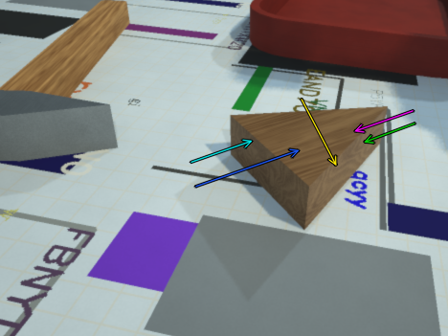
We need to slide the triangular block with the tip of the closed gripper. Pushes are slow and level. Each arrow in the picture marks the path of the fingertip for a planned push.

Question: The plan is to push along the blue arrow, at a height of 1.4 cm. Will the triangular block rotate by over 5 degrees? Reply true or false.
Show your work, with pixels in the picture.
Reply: The push goes from (195, 186) to (298, 150).
In the picture, it goes mostly right.
The center of mass is at (309, 151).
The push's line passes through the center of mass.
Pushing right, through the center of mass, slides it with almost no turn.
Answer: false
